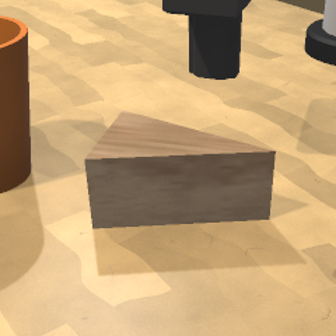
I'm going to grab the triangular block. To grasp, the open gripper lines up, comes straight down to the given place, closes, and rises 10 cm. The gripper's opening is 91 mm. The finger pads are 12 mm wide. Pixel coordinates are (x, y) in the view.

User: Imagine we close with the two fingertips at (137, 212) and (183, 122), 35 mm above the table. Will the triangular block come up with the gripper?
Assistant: Yes.
